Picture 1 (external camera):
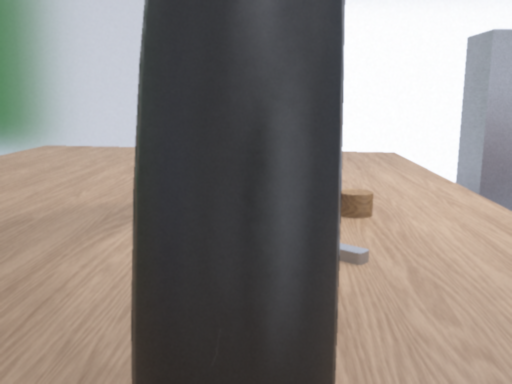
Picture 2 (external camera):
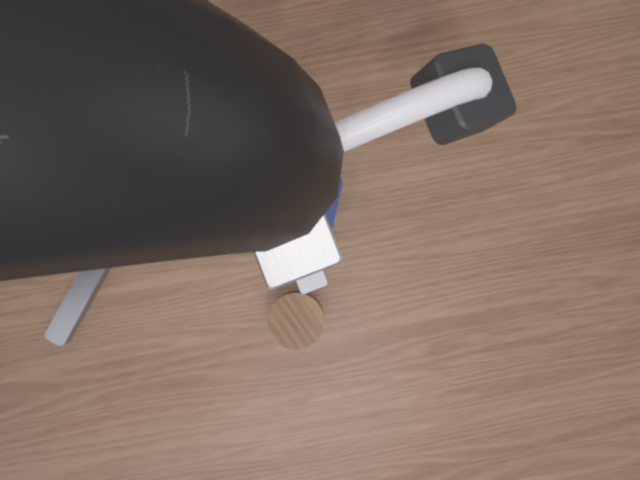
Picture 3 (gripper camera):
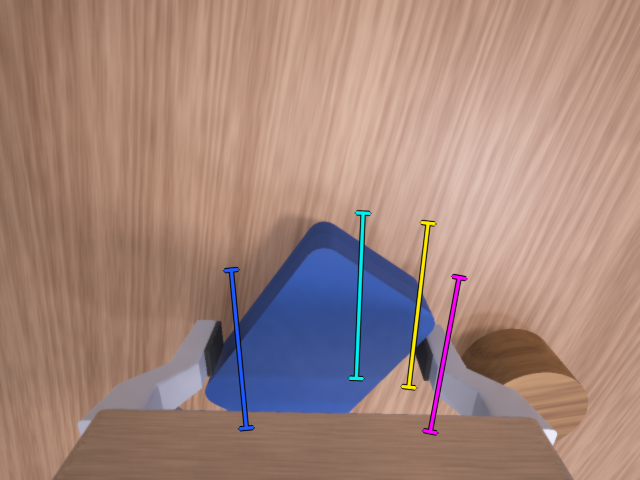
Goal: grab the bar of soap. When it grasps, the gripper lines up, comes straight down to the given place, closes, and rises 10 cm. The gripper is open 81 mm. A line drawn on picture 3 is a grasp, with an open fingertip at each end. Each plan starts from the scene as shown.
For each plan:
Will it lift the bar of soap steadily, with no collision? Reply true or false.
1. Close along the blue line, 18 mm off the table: false
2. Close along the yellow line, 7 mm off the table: false
